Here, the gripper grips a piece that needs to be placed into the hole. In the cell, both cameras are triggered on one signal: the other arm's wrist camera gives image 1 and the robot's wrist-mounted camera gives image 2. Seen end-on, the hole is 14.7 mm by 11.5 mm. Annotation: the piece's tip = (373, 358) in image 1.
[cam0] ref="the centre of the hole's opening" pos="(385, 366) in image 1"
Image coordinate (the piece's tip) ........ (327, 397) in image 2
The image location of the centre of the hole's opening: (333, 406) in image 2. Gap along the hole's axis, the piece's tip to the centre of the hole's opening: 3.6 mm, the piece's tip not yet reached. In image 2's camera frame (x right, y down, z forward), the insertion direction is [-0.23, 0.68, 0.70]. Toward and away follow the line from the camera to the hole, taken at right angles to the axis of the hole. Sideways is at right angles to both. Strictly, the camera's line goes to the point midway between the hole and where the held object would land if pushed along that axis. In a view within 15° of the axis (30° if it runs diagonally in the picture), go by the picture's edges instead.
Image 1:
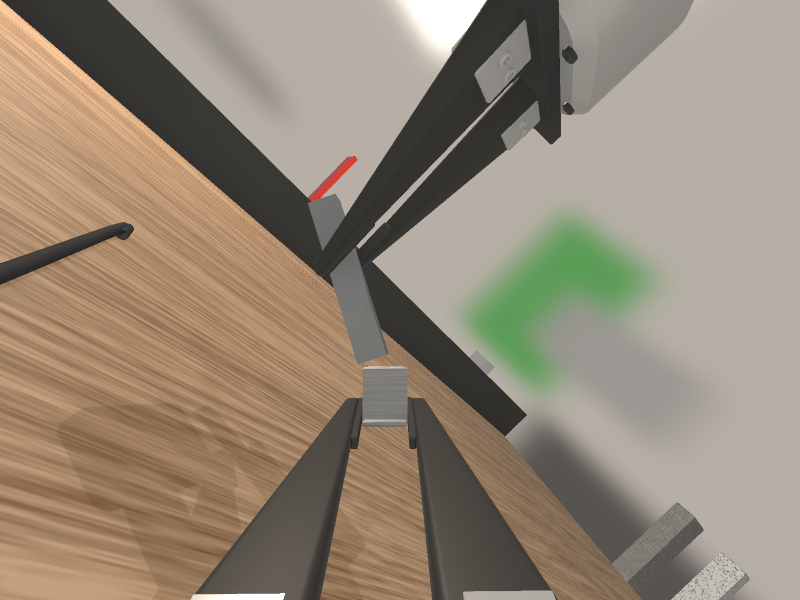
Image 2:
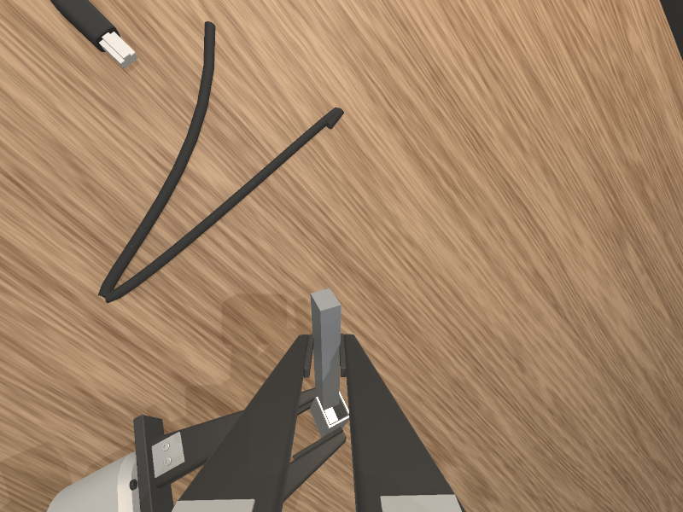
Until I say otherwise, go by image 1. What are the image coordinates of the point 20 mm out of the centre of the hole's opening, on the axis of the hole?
(386, 321)
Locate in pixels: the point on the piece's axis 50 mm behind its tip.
(339, 250)
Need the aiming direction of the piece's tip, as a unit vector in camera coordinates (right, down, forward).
[0.31, 0.95, -0.09]
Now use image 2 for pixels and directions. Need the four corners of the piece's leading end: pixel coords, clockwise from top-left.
(315, 391), (330, 385), (339, 404), (323, 410)
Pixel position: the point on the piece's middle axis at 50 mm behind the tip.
(326, 336)
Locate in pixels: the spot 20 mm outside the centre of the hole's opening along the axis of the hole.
(341, 394)
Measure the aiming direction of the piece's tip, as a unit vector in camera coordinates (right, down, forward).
[-0.01, 0.85, 0.53]
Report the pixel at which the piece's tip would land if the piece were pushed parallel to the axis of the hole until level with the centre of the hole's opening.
(325, 399)
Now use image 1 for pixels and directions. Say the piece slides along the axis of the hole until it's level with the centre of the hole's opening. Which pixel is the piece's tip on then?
(373, 367)
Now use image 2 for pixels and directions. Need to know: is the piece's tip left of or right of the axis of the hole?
Left
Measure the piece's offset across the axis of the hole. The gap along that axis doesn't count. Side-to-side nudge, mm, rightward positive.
5.8 mm
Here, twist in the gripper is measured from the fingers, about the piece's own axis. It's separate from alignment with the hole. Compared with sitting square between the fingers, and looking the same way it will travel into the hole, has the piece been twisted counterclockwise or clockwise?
counterclockwise
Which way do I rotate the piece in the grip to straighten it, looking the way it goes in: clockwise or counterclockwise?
clockwise
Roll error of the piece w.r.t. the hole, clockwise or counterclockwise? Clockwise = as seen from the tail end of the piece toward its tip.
Clockwise
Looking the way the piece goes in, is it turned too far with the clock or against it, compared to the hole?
With it
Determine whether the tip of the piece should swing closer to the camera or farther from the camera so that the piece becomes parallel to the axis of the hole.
Farther
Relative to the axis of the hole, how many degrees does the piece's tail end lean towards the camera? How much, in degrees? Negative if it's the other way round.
-6
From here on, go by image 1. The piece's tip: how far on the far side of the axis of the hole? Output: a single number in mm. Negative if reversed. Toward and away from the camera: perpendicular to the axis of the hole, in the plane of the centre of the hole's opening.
-2.3
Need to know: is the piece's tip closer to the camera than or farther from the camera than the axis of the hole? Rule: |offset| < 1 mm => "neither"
Closer
